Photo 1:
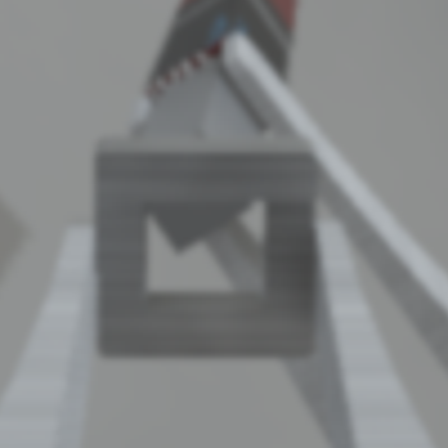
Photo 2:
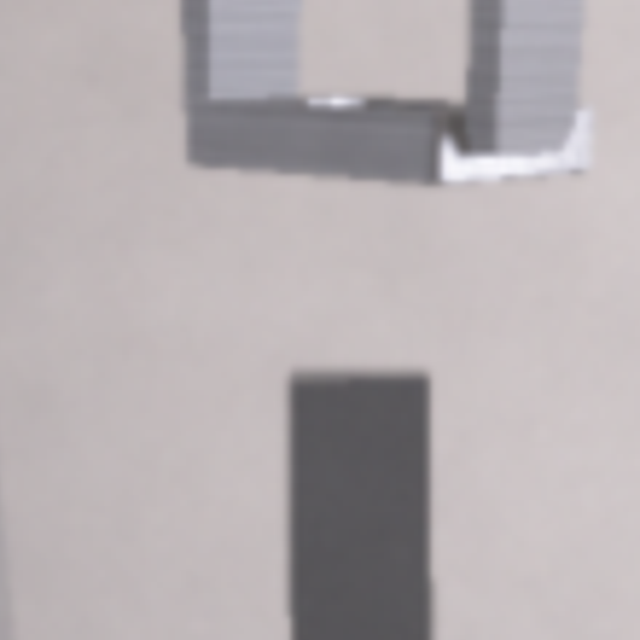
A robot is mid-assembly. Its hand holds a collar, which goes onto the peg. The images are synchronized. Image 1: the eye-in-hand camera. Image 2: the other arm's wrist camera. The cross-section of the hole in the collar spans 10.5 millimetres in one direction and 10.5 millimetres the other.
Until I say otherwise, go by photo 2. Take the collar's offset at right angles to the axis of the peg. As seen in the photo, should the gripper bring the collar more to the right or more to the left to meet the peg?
It should bring it more to the left.

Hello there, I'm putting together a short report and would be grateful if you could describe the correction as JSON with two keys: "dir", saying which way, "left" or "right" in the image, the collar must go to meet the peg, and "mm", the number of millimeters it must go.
{"dir": "left", "mm": 2.2}

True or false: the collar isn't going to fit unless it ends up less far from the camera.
False

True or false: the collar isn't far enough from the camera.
True

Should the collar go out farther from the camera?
Yes

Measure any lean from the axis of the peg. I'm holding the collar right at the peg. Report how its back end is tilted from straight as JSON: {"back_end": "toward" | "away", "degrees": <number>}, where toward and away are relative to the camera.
{"back_end": "toward", "degrees": 4.6}

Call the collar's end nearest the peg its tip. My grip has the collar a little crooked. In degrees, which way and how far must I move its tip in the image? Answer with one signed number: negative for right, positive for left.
-1.9°

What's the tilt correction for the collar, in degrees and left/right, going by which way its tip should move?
1.9° right

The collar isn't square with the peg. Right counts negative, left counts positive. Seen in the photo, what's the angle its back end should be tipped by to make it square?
1.9°
